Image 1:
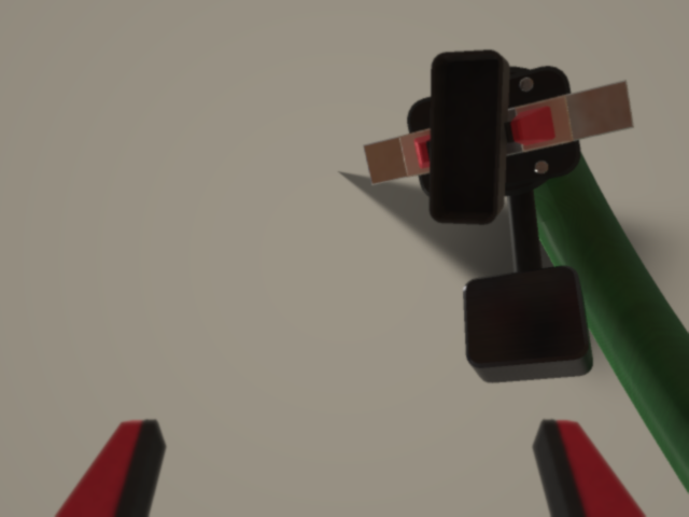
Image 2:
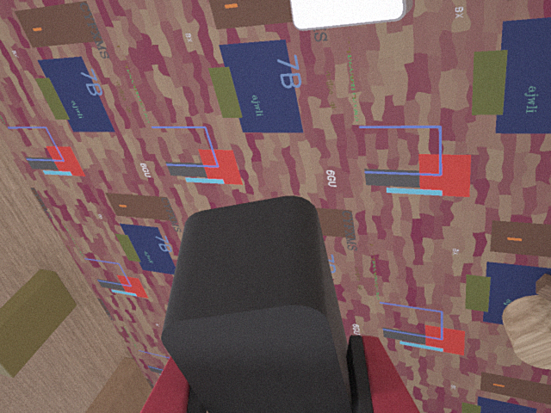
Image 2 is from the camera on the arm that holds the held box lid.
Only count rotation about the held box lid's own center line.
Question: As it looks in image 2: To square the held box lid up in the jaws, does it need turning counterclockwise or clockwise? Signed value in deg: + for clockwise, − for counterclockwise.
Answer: 13

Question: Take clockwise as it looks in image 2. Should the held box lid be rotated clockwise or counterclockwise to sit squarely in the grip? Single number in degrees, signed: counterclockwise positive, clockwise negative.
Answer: -13

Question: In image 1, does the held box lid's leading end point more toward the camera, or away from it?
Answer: Toward

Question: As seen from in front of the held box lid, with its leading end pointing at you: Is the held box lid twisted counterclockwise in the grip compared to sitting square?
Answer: No
